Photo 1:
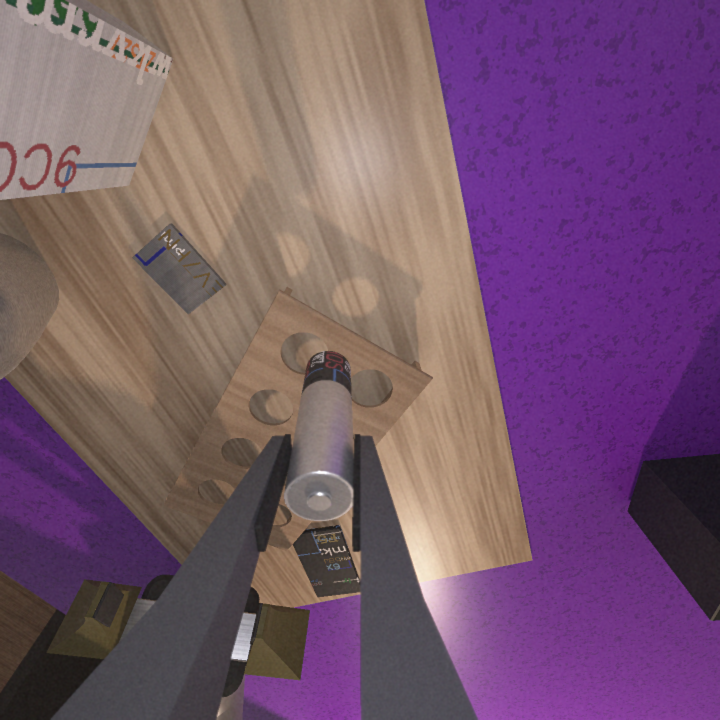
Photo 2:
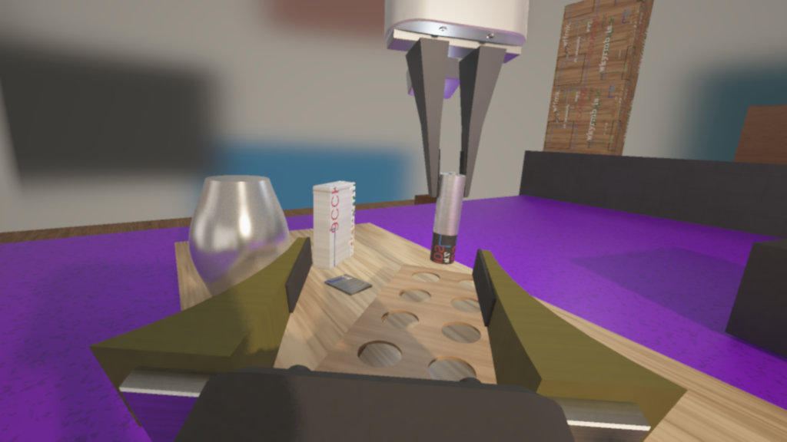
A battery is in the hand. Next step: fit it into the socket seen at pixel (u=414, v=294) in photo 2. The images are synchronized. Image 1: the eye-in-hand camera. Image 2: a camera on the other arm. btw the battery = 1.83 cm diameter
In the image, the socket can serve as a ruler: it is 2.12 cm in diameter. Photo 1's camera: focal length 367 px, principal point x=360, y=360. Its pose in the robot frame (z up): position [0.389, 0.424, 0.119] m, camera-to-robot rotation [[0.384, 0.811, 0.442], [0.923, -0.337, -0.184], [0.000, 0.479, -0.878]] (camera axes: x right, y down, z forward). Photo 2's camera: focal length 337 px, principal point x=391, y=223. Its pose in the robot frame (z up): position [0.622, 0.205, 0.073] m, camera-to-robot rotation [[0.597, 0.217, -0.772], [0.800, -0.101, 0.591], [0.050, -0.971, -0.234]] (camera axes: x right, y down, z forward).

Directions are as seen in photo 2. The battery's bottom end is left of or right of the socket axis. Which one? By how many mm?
Right, 17 mm
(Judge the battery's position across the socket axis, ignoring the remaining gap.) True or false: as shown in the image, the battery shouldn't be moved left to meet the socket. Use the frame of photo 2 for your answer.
False
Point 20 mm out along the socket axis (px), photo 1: x=261, y=435
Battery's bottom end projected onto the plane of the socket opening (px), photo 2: x=440, y=276
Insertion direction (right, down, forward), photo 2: [-0.05, 0.97, 0.23]
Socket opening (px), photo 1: x=270, y=407
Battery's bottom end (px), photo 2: x=441, y=260
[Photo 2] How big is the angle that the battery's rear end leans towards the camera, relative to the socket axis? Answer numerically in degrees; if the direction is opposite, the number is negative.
0
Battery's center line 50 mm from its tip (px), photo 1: x=322, y=456
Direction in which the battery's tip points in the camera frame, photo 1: [-0.04, -0.48, 0.87]
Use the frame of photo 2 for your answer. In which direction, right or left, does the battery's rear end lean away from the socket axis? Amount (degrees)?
Right, 2°
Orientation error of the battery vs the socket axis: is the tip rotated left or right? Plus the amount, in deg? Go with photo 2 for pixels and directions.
Left, 2°
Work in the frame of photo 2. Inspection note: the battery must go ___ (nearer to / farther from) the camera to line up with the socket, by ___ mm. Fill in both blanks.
Nearer to, 37 mm
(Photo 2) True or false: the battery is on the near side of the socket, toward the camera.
False
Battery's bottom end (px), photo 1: x=328, y=370
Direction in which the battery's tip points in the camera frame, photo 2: [-0.09, 0.97, 0.23]
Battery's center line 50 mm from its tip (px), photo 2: x=450, y=195
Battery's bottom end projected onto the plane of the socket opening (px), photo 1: x=330, y=355
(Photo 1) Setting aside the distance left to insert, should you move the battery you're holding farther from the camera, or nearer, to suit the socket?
Farther
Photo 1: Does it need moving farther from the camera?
Yes.
